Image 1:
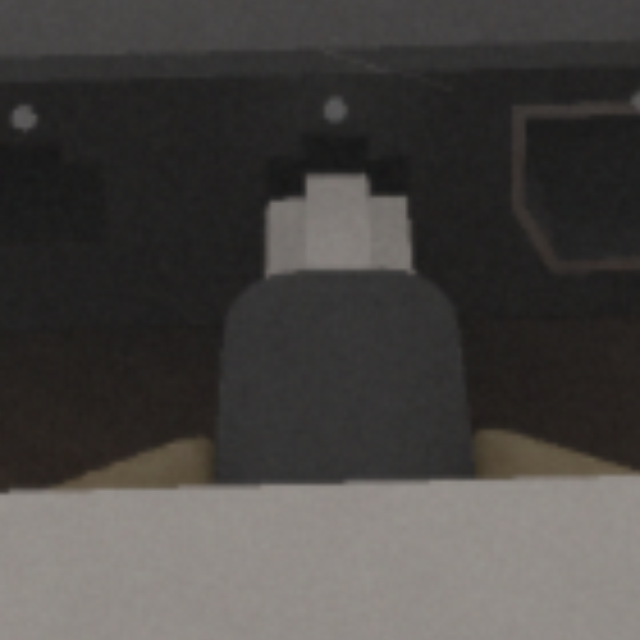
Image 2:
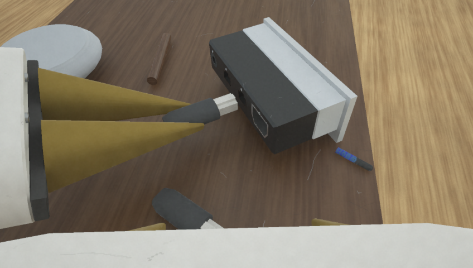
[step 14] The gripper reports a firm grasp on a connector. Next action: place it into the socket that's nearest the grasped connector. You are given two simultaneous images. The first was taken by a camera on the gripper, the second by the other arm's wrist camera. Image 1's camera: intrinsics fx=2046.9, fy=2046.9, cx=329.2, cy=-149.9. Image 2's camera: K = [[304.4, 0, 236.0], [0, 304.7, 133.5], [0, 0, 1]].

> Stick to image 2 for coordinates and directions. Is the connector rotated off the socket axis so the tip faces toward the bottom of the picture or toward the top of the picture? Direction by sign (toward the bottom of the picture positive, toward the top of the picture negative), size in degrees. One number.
0
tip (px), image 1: (338, 231)
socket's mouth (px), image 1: (337, 195)
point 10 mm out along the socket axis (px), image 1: (338, 255)
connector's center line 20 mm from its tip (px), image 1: (341, 367)
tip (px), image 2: (234, 101)
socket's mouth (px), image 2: (242, 98)
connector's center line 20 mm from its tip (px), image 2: (209, 110)
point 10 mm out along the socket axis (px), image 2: (229, 102)
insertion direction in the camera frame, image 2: [0.90, -0.35, 0.25]
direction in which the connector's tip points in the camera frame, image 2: [0.90, -0.35, 0.25]
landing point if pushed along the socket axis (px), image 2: (242, 98)
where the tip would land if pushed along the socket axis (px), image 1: (337, 195)
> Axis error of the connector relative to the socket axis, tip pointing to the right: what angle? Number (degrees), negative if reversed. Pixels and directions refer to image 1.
0
